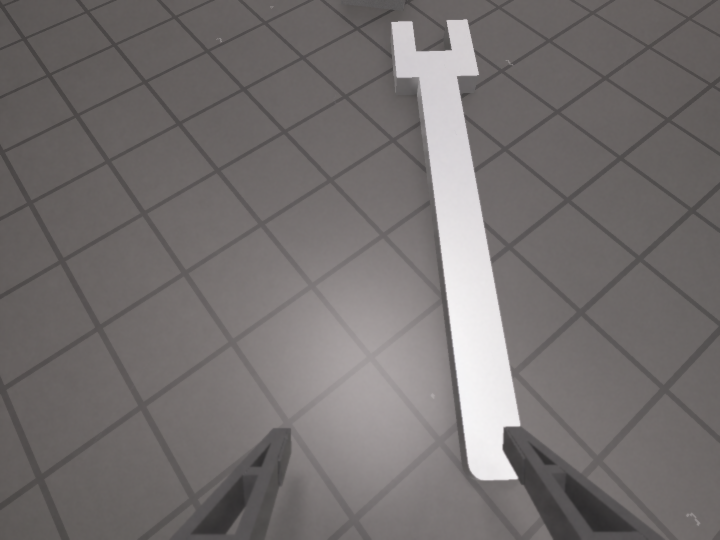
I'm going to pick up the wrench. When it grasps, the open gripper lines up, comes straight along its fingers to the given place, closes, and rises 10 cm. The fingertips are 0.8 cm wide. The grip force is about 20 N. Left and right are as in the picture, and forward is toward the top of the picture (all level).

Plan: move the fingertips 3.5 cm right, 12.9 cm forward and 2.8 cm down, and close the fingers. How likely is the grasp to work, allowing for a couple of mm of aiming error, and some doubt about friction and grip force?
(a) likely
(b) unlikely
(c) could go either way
c

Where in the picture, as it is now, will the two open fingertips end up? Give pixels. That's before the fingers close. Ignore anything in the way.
[386, 171] and [519, 170]

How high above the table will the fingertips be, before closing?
1.6 cm

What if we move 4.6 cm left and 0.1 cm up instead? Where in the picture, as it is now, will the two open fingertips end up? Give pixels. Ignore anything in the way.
[147, 439] and [358, 438]

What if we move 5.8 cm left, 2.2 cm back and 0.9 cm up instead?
[74, 521] and [314, 519]

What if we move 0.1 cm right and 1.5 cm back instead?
[291, 492] and [513, 491]

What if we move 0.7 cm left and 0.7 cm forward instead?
[270, 417] and [476, 416]

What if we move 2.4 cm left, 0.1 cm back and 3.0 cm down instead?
[239, 449] and [415, 448]

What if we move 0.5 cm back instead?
[290, 456] and [504, 454]

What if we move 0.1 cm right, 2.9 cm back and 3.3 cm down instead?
[303, 533] and [491, 532]
